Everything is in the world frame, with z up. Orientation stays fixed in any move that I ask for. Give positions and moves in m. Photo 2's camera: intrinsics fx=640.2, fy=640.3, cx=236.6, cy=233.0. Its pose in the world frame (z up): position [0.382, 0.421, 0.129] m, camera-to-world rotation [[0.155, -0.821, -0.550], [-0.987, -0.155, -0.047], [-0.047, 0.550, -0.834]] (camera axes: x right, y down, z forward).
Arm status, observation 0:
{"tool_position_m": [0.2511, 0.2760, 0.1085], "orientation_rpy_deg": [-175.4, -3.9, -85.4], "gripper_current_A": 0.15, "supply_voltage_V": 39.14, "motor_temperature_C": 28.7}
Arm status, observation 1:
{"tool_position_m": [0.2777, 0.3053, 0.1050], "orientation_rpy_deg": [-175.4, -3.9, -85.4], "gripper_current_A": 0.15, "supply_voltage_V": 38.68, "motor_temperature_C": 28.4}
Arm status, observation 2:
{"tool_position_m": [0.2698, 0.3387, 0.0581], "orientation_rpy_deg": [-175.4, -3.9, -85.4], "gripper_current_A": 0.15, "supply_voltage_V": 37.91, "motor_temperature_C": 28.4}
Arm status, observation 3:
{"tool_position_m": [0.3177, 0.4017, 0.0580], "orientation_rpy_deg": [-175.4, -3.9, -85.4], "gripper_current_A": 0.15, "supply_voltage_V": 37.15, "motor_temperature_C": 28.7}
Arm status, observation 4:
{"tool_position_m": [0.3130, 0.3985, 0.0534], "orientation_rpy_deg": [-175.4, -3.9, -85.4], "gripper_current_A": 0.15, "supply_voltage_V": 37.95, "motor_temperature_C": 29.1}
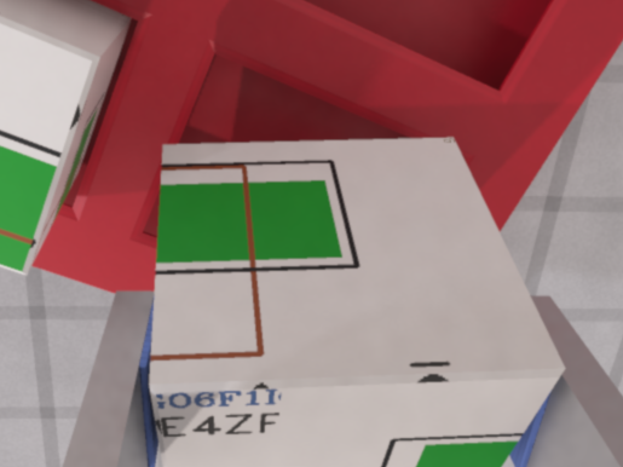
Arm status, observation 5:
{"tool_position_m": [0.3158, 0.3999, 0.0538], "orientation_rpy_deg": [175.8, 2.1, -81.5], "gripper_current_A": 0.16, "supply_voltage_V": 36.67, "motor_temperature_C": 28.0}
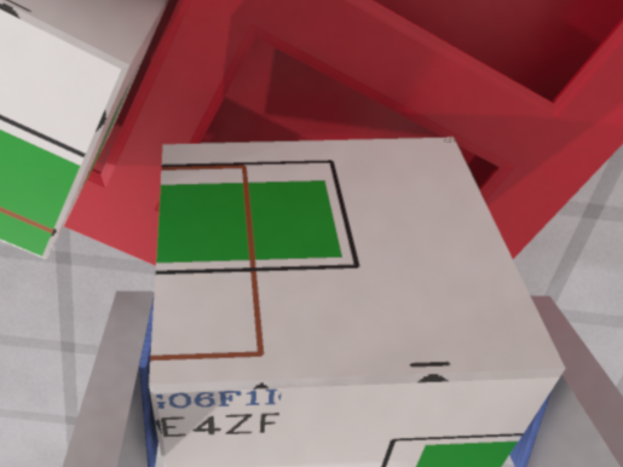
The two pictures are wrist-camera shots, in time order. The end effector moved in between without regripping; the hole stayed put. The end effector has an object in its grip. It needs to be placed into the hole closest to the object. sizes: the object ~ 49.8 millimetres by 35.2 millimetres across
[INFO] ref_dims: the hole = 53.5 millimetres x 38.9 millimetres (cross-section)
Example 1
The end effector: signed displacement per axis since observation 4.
[0.0028, 0.0014, 0.0004]
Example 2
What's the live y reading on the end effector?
0.3999
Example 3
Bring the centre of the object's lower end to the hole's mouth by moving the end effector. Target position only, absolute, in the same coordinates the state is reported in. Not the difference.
[0.3180, 0.3945, 0.0462]
